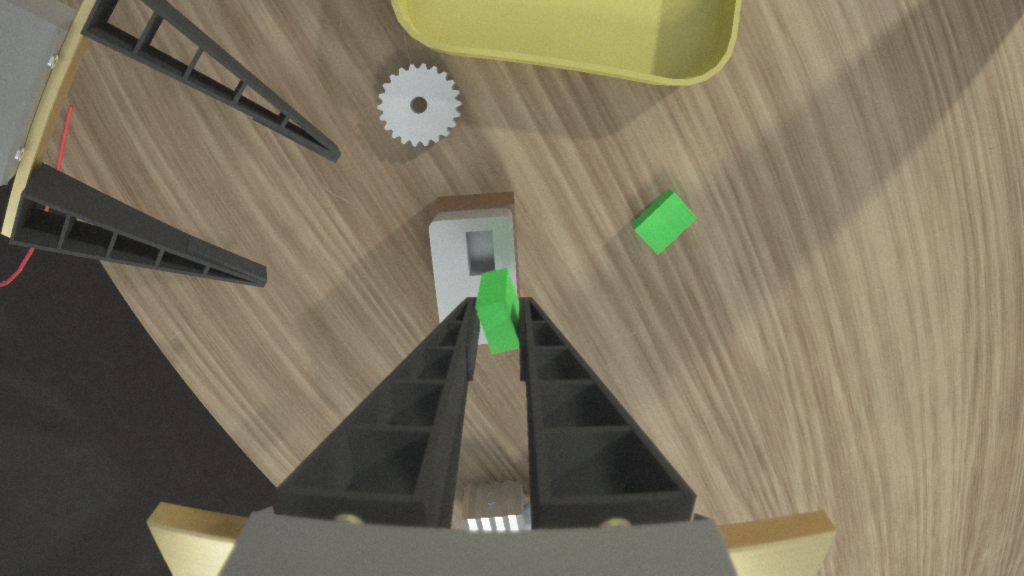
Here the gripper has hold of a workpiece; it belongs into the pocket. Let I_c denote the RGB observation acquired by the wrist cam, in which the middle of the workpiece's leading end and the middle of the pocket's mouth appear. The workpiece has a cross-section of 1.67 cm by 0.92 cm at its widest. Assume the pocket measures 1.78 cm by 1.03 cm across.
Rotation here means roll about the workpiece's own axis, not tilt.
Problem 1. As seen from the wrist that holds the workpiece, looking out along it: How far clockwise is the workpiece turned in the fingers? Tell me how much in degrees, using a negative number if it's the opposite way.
-16.0
